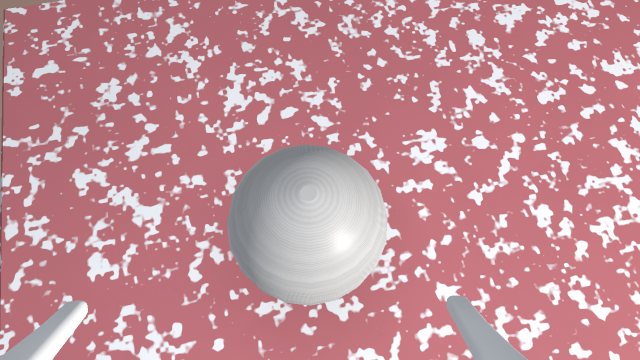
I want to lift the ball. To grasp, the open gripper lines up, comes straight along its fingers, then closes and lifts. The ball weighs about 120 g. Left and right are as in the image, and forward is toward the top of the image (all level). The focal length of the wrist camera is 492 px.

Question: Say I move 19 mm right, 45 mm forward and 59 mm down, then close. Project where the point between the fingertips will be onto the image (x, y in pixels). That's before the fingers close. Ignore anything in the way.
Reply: [324, 226]

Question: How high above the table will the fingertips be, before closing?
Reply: 43 mm

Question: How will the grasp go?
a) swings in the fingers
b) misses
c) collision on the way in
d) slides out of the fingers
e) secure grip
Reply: e

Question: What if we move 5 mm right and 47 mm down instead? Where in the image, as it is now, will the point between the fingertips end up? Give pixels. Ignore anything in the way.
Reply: [289, 326]

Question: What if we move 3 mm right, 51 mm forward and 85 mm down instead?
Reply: [291, 231]

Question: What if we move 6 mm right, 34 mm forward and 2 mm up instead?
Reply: [290, 197]

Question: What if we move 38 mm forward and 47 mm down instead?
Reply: [280, 233]

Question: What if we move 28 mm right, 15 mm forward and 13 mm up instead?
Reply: [365, 246]

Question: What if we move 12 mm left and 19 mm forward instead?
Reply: [234, 242]

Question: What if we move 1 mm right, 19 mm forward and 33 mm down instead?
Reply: [279, 268]
